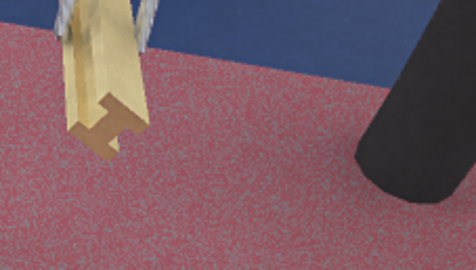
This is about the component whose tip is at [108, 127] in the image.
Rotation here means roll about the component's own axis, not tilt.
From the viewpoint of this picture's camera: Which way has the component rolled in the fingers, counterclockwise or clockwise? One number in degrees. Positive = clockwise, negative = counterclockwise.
+28

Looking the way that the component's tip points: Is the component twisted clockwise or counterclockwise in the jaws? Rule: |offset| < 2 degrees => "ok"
Counterclockwise

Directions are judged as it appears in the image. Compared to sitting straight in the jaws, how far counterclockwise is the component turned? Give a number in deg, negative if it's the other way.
-28

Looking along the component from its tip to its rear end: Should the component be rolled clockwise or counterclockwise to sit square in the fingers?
Counterclockwise
